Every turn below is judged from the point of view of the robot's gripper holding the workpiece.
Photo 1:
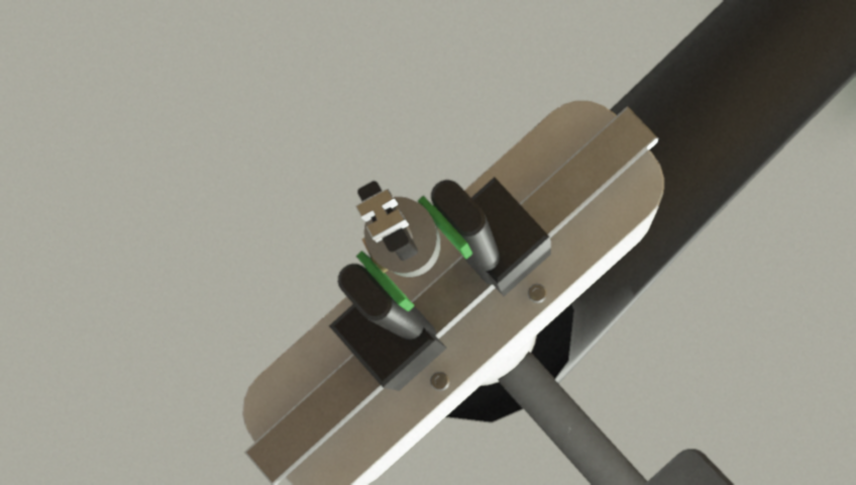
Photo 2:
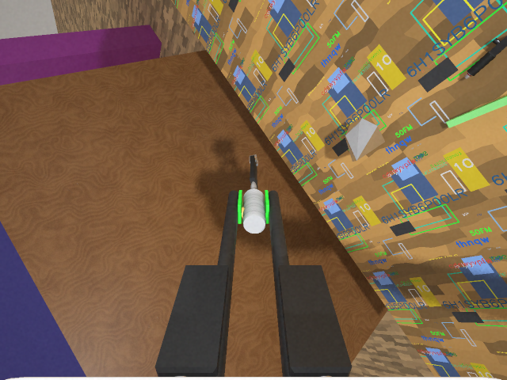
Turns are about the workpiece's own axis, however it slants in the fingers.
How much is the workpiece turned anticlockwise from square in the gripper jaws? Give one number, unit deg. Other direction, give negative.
13.6
